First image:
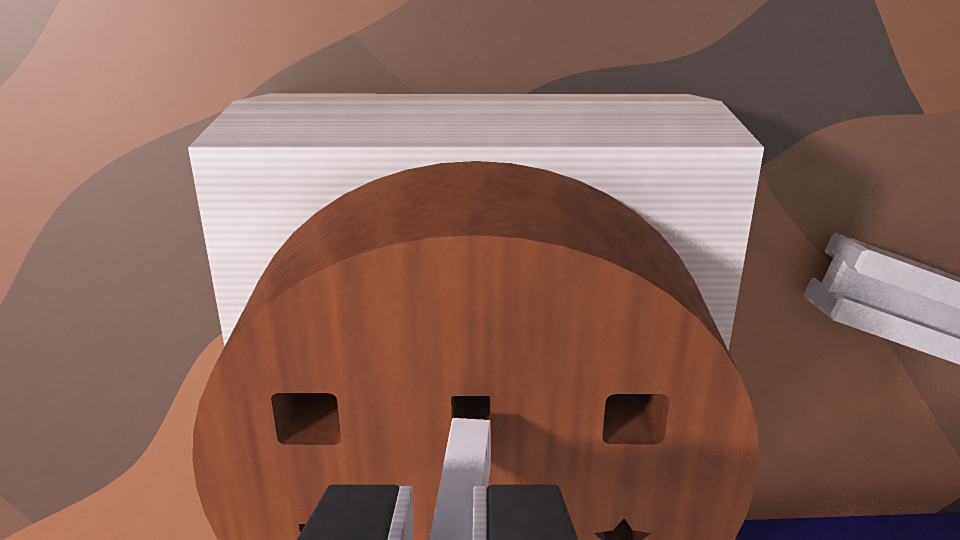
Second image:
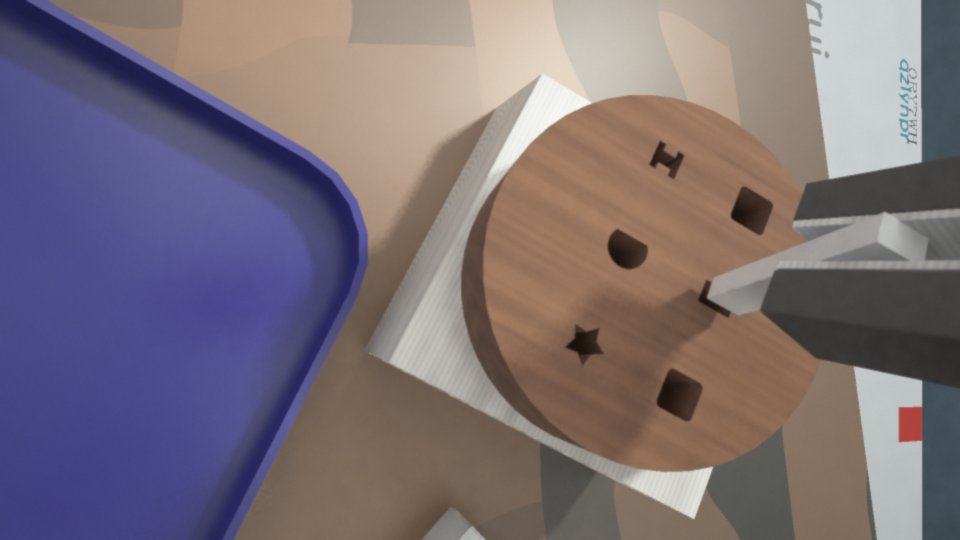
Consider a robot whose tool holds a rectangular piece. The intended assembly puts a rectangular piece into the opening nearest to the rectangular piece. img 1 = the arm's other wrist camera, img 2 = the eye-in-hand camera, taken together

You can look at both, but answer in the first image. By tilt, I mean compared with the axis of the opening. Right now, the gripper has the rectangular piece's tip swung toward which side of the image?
Right
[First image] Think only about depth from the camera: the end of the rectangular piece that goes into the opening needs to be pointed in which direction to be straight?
Away from the camera
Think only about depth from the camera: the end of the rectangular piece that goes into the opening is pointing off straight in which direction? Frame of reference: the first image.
Toward the camera
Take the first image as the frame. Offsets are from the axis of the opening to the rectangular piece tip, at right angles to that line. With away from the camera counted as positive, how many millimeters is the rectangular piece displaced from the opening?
1 mm
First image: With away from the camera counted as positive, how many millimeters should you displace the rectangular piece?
-1 mm
